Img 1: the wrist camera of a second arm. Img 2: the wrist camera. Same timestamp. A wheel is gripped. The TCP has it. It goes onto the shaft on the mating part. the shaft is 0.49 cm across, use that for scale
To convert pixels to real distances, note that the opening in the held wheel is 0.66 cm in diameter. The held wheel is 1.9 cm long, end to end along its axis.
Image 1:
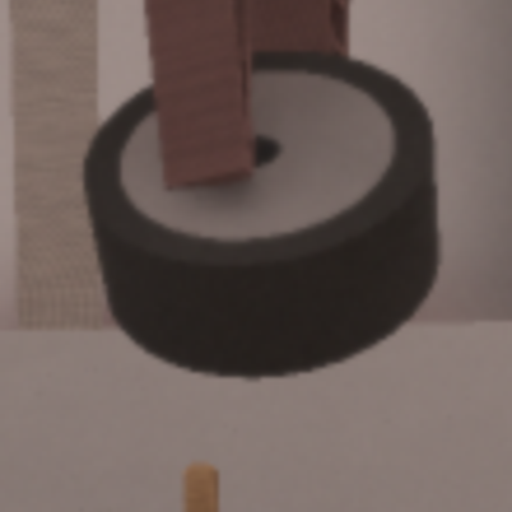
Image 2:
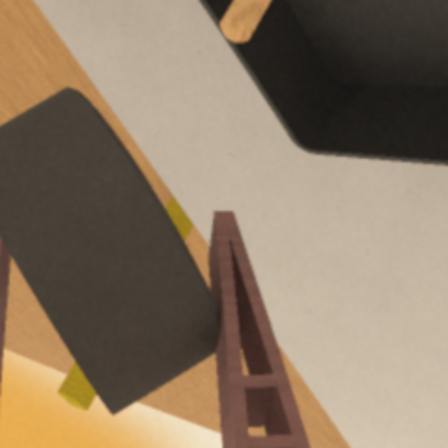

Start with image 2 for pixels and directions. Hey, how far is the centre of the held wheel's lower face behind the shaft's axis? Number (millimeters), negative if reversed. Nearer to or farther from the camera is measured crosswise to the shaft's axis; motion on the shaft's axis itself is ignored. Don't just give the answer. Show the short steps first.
Image 2: leading end at (147, 216), shaft at (232, 35)
Image 1: leading end at (270, 268), shaft at (200, 465)
Let g be the gap along the axis, d the offset away from image 2's camera, and s the offset to the right in image 2
s ≈ 2.7 mm
In image 2 it looks 29.1 mm out along the axis: 0.83 g + 0.55 d - 0.01 s = 29.1
In image 1 it looks 26.5 mm out along the axis: 0.97 g - 0.16 d + 0.2 s = 26.5
Solving: g = 28.4 mm, d = 10.1 mm
Final answer: 10.1
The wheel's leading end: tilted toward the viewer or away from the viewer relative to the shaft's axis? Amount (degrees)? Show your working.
If it were straight, the wheel would be seen about 69° from end-on
It's seen about 83° from end-on
Its tail end leans 83 - 69 = 14° away from the viewer, so its leading end points toward the viewer
Final answer: toward, 14°
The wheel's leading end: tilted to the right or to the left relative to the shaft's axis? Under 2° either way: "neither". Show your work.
Leading end at (147, 216)
10 mm back along its center line: (88, 251)
If it were straight, that would be at (114, 272)
The difference has a component of 32.5 px to the left
At about 6.9 px/mm, that's 32.5 / 6.9 = 4.7 mm
Its tail end leans asin(4.7 / 10) = 28° that way, so its leading end points to the right
Final answer: right
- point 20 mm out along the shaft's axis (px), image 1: (200, 325)
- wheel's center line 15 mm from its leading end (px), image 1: (258, 179)
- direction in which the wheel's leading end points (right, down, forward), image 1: [0.19, 0.68, 0.70]
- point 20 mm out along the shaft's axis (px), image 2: (172, 137)
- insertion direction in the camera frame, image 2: [0.49, -0.78, 0.39]
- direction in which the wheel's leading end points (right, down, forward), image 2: [0.86, -0.51, 0.10]
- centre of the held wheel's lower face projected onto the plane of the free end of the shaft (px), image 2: (230, 72)
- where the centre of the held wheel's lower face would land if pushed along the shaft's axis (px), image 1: (267, 472)
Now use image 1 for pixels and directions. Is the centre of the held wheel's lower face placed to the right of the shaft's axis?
yes
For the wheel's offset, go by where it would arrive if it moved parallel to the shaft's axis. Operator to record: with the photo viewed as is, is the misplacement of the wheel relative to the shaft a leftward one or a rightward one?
Rightward
